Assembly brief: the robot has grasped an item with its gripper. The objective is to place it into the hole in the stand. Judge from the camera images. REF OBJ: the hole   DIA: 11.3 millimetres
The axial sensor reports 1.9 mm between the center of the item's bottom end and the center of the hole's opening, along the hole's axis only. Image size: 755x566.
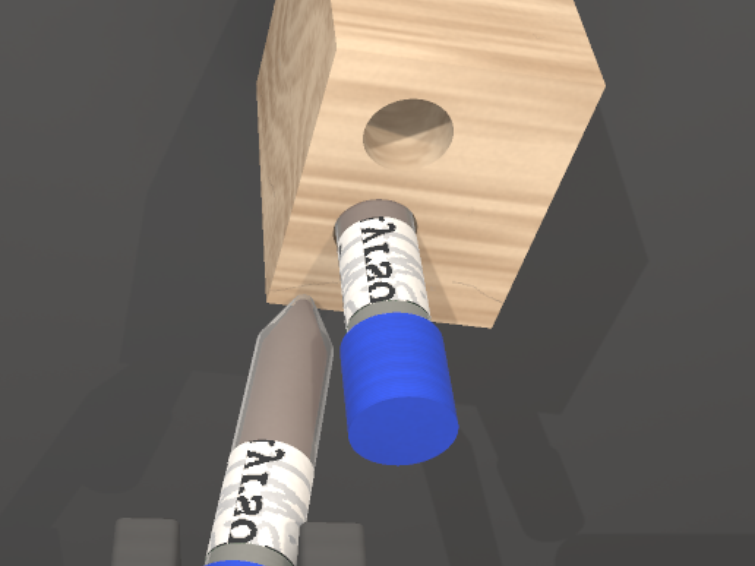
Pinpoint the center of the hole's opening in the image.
x=408, y=135

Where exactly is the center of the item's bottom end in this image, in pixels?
x=304, y=301

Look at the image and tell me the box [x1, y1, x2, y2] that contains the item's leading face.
[295, 294, 313, 308]

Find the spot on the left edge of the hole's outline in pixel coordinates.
x=363, y=141

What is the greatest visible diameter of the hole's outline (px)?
92

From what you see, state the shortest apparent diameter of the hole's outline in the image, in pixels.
70

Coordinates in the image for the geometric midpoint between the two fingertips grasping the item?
x=239, y=555

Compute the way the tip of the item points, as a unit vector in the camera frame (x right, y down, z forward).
[0.18, -0.68, 0.71]

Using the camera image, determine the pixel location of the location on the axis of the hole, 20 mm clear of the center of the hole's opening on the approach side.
x=427, y=244

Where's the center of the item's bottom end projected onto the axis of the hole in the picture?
x=409, y=145

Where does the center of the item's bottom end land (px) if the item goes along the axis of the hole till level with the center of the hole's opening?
x=303, y=291

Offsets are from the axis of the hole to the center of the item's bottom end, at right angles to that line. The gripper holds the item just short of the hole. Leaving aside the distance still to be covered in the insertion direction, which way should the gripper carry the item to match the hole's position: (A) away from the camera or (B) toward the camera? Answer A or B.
B

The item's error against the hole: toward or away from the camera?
Away

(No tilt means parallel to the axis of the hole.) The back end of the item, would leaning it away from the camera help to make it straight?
Yes
